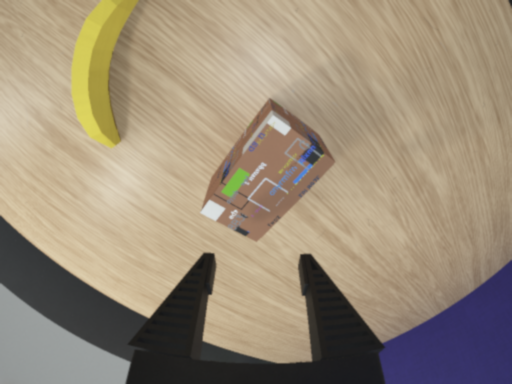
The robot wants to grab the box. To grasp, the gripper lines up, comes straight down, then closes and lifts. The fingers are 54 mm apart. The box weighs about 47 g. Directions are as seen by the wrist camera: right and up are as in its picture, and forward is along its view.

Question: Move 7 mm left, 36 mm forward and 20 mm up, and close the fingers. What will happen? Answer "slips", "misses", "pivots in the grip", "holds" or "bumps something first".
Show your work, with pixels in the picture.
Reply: Open fingertips: (213, 222) and (282, 222)
Their height above the table: 33 mm
Way in: clear.
The fingers overlap it by 14 mm from their tips.
They meet a corner or a slope.
That's too steep for friction to hold.
Answer: slips

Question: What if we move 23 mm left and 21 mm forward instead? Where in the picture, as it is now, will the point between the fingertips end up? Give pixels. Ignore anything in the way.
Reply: (225, 252)

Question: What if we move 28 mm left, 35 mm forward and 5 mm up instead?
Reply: (220, 241)
